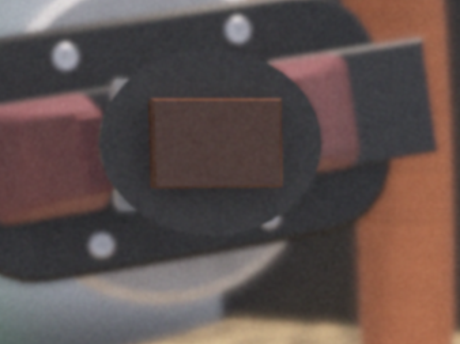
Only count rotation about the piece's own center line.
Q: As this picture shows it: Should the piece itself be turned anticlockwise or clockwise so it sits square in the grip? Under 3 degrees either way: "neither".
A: anticlockwise
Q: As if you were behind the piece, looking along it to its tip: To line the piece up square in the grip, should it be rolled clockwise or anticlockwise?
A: clockwise
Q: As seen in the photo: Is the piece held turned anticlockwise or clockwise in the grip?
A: clockwise
